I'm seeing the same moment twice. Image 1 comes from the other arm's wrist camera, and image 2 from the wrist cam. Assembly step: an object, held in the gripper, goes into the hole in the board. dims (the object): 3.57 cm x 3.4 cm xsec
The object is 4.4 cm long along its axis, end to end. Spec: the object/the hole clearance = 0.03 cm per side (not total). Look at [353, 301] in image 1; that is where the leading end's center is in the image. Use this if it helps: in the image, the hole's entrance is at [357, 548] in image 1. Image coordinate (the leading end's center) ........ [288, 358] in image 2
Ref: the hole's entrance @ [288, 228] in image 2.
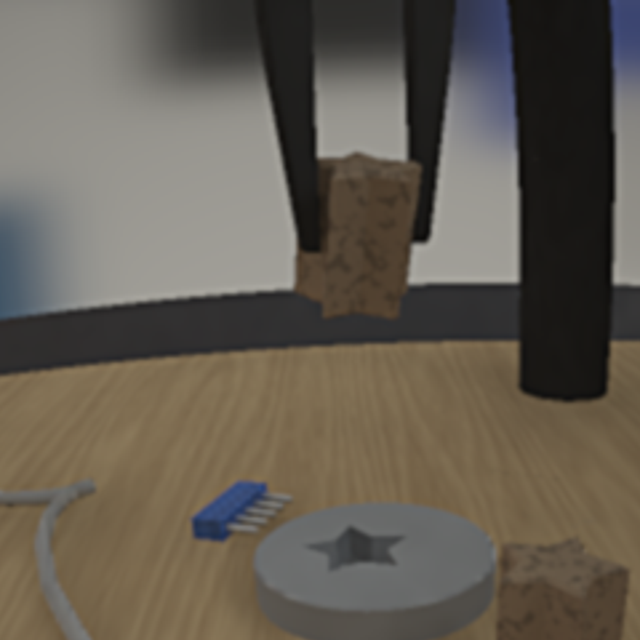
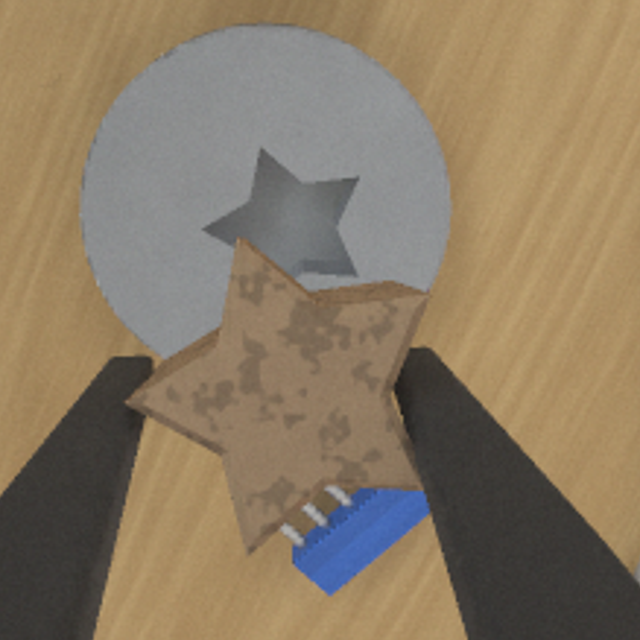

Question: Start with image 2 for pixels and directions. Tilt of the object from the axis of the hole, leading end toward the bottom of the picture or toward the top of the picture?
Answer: Down
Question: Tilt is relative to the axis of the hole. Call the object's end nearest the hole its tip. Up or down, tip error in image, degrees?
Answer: Down 14°
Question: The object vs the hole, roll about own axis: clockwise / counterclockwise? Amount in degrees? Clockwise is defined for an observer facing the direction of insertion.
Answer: Counterclockwise, 1 degree
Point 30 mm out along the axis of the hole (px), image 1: [353, 466]
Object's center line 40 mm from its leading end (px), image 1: [363, 177]
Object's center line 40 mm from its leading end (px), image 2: [294, 395]
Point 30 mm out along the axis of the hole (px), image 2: [292, 264]
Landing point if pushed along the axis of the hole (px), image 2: [278, 226]
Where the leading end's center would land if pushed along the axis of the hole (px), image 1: [363, 547]
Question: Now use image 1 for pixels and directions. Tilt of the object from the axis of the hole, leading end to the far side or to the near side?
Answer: Far side
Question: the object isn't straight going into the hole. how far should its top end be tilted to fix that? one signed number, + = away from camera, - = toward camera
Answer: +13°
